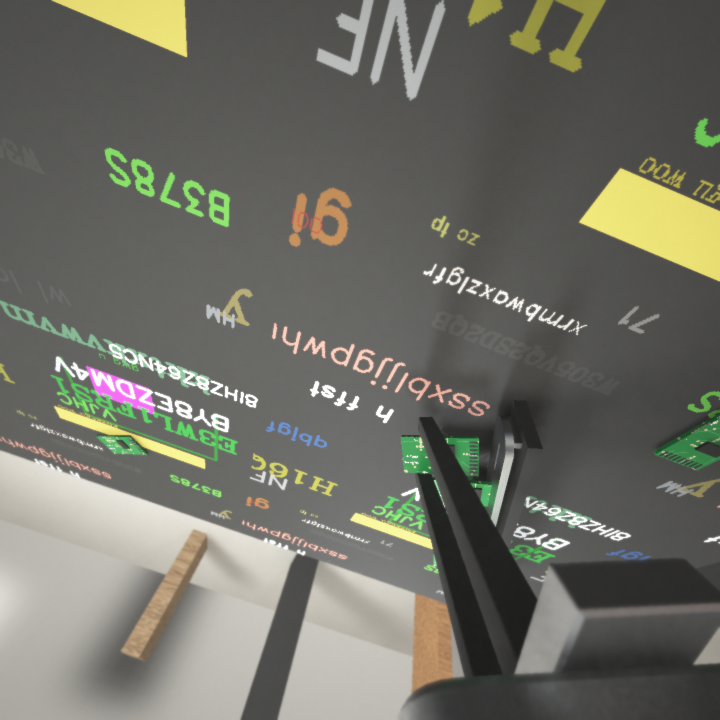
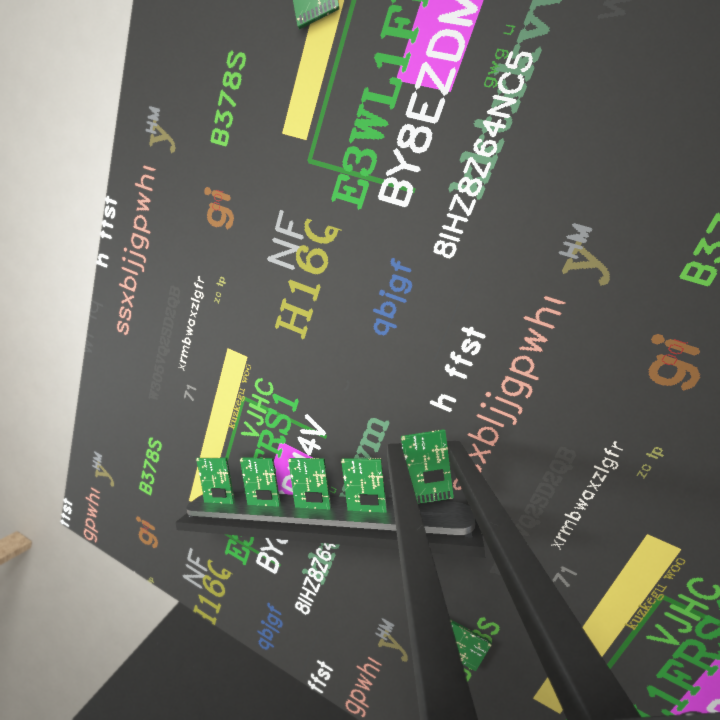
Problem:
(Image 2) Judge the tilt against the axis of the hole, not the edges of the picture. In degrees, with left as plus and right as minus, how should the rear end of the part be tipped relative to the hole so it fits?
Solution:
-2°

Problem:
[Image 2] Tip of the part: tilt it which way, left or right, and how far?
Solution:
2° to the left

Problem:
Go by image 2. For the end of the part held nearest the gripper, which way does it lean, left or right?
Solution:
left

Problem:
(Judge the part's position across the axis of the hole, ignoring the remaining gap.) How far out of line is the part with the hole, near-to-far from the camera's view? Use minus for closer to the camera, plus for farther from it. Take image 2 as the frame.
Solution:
-2 mm

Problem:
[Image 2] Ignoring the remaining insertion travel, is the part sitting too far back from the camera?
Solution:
No.

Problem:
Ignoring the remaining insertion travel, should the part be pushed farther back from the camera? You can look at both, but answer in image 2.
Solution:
Yes.

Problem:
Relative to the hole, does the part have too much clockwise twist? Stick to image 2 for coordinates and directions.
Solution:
No.

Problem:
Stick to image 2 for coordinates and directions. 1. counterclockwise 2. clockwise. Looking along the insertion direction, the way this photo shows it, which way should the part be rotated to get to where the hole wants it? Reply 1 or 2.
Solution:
2

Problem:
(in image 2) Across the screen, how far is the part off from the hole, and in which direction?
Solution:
3 mm to the right

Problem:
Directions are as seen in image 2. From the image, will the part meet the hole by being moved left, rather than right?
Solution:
Yes
